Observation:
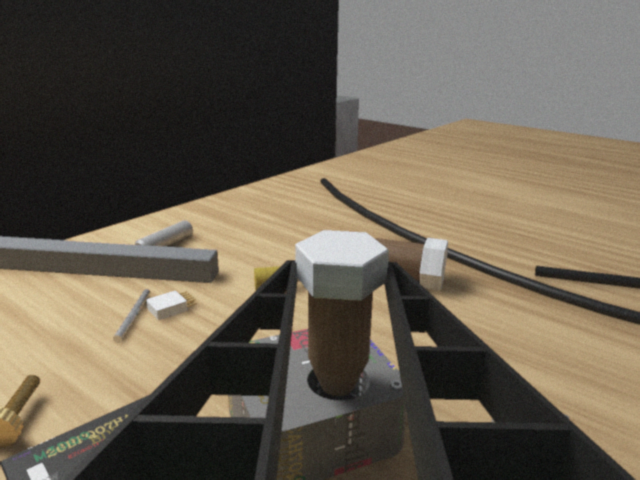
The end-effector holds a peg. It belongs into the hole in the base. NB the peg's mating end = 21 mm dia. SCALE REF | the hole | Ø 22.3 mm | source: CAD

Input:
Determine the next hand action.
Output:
Move the peg 3 mm away from the camera. Then slide it straight in.
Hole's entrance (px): [338, 379]
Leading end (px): [337, 385]
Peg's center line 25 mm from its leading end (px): [339, 323]
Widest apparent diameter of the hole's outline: 63 px
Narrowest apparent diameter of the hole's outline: 39 px
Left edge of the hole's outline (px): [307, 378]
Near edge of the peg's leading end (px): [337, 395]
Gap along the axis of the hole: 0 mm
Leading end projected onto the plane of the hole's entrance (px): [337, 385]
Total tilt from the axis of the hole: 0 degrees
